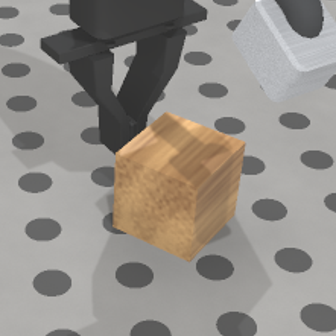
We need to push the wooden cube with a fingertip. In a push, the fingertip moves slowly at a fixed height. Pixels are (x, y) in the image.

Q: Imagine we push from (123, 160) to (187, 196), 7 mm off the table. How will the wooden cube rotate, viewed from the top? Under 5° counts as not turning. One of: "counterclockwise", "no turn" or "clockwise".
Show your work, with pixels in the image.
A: In the image, it goes mostly right.
The center of mass is at (177, 185). Projected to the push's height, it's at (175, 210).
The push's line passes above the center of mass.
Pushing right, above the center of mass, turns it clockwise.
Answer: clockwise
